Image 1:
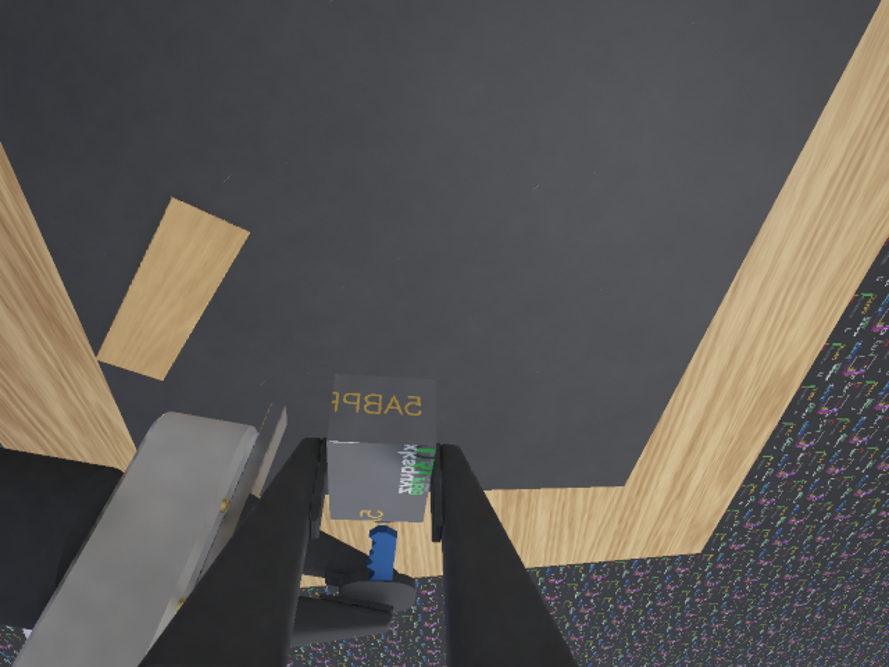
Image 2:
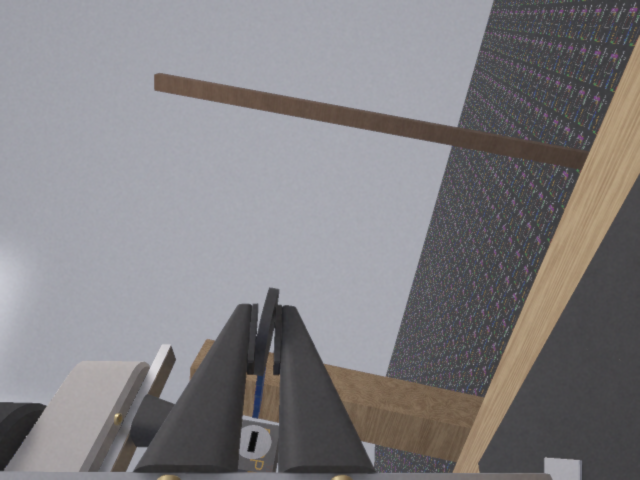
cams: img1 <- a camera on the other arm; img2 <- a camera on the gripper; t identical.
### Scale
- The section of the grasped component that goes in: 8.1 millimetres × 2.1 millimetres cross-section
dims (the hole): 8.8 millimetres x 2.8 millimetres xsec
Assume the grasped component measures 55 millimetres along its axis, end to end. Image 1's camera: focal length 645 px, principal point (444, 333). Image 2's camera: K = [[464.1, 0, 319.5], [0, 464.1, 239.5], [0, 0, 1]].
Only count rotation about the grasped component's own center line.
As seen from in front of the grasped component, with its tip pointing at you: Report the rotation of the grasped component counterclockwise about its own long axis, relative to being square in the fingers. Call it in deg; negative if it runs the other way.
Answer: 8
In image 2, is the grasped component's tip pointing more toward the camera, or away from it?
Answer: away
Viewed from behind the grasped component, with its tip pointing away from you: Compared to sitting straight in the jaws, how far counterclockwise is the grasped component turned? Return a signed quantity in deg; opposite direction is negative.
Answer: -8
